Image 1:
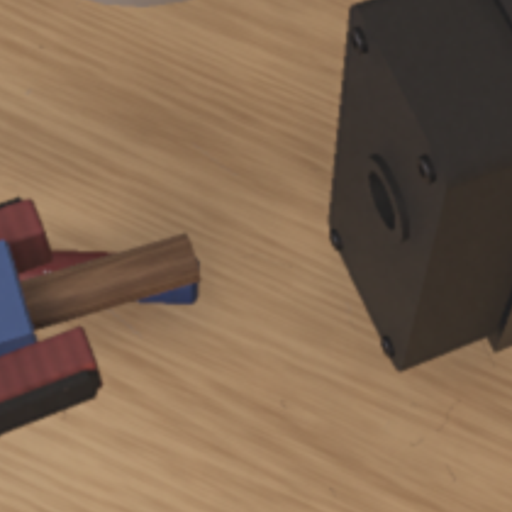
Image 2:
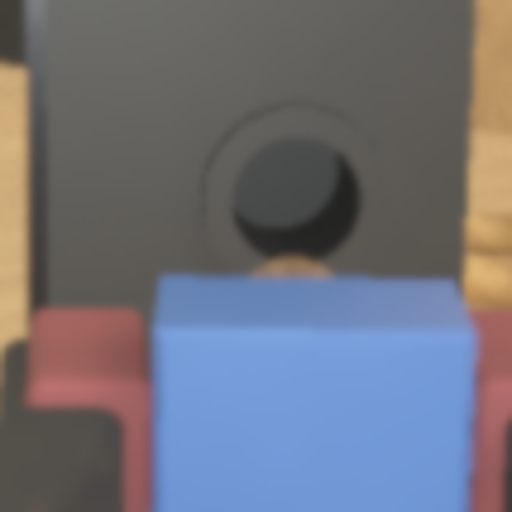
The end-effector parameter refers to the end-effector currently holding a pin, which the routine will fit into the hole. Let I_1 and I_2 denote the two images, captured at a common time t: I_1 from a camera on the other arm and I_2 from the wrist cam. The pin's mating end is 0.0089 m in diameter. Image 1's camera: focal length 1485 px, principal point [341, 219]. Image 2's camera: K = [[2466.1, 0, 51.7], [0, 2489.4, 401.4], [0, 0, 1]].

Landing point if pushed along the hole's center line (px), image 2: [254, 232]
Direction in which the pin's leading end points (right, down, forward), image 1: [0.94, -0.28, 0.20]
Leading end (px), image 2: [290, 318]

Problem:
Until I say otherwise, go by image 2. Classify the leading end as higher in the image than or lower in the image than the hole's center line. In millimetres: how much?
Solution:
Lower, 2.7 mm

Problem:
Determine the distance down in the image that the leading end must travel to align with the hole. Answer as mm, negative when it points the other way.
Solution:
-2.7
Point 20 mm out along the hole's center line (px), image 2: [320, 245]
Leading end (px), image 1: [193, 256]
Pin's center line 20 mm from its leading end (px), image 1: [81, 290]

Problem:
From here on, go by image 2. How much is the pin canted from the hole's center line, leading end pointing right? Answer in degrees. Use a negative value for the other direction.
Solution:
+4

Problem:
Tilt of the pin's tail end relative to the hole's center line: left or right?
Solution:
Left
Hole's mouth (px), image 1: [381, 200]
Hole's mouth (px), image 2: [296, 201]
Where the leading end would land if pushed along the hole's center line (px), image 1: [372, 190]
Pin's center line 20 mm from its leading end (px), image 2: [298, 382]
